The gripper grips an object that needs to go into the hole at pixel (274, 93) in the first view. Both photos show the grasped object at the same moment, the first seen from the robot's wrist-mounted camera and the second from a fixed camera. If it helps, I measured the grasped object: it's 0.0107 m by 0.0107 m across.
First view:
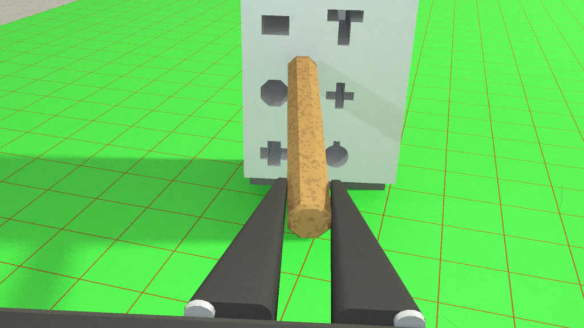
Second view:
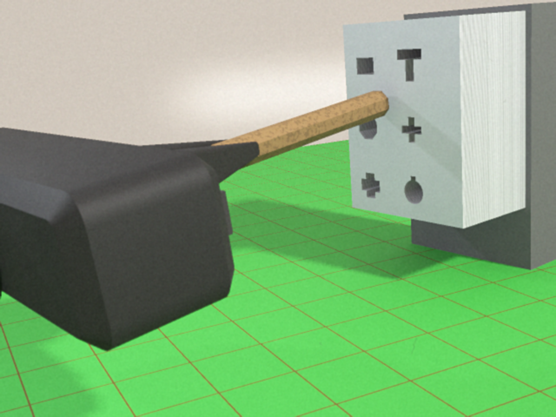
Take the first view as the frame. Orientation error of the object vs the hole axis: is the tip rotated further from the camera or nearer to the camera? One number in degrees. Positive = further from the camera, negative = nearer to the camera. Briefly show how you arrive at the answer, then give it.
Tip at (302, 68)
50 mm back along its center line: (305, 139)
If it were straight, that would be at (296, 121)
The difference has a component of 16.1 px further from the camera
At about 3.07 px/mm, that's 16.1 / 3.07 = 5.2 mm
Its back end leans asin(5.2 / 50) = 6° that way, so its tip points nearer to the camera
Answer: -6
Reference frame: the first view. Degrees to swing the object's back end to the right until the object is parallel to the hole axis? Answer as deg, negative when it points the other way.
-4
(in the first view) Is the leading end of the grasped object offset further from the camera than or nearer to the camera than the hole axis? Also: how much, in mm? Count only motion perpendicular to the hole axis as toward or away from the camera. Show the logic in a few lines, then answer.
The first view: tip at (302, 68), hole at (274, 93)
The second view: tip at (380, 102), hole at (367, 126)
Let g be the gap along the axis, d the offset away from the first view's camera, and s the offset to the right in the first view
s ≈ 8.8 mm
In the first view it looks -11.1 mm out along the axis: 0.36 g + 0.93 d - 0.05 s = -11.1
In the second view it looks -6.9 mm out along the axis: 0.71 g + 0.21 d - 0.67 s = -6.9
Solving: g = 2.2 mm, d = -12.3 mm
Answer: nearer, 12.3 mm
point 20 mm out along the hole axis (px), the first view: (270, 113)
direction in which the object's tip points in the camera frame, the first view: [0.00, -0.56, 0.83]
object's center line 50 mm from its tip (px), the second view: (295, 132)
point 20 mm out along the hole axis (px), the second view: (334, 133)
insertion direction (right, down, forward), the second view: [0.78, -0.20, 0.59]
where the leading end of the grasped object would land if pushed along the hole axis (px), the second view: (383, 102)
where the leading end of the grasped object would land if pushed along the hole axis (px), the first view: (302, 66)
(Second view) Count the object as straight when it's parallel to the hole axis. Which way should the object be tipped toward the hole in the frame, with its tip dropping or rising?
dropping
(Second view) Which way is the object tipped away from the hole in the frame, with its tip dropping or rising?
rising
